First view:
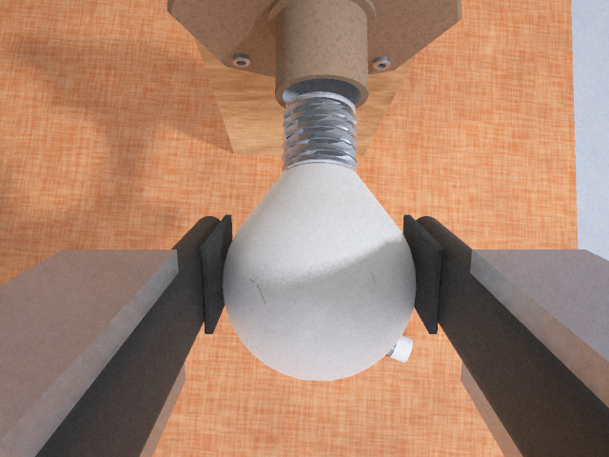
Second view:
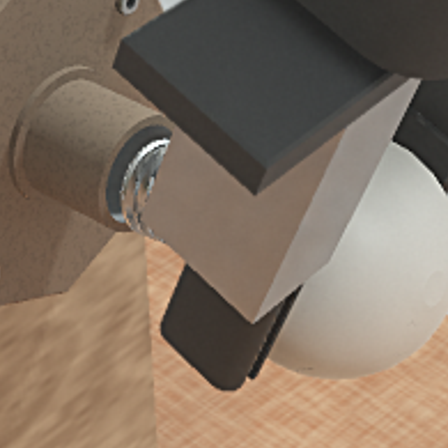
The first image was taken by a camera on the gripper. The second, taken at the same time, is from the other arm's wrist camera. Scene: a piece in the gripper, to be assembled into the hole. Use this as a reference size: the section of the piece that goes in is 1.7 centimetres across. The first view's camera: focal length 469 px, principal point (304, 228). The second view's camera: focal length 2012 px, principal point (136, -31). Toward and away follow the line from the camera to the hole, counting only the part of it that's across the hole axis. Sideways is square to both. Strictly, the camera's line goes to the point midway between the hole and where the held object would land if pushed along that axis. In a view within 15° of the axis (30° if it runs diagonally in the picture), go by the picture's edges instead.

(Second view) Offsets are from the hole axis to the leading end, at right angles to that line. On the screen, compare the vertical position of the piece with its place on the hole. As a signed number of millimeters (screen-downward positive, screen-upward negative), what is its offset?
+1.0 mm
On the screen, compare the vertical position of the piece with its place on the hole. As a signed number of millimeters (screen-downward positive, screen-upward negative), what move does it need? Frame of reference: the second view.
-1.0 mm
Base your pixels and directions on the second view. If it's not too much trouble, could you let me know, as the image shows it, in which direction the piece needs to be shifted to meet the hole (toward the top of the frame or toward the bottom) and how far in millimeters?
Toward the top of the frame, 1.0 mm
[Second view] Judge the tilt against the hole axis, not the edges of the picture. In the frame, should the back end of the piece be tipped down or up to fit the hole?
down
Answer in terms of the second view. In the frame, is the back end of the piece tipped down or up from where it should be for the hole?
up
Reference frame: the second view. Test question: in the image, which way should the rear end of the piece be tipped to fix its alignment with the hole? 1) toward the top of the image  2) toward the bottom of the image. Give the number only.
2
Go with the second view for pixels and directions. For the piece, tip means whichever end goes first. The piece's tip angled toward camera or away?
away
